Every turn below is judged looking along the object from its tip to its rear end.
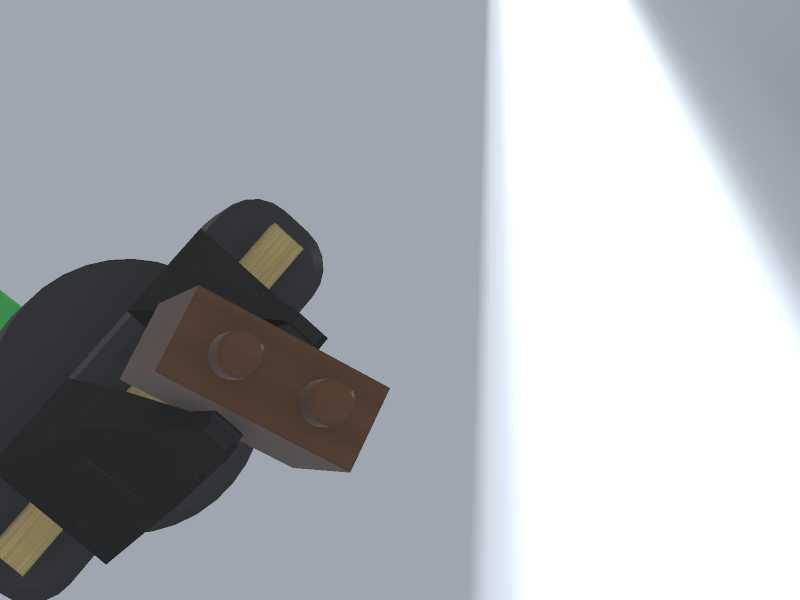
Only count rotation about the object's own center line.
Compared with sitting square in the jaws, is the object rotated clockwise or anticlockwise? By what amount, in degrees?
13.6 degrees anticlockwise
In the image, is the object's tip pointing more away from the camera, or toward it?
Toward
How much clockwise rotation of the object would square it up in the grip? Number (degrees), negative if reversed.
+13.6
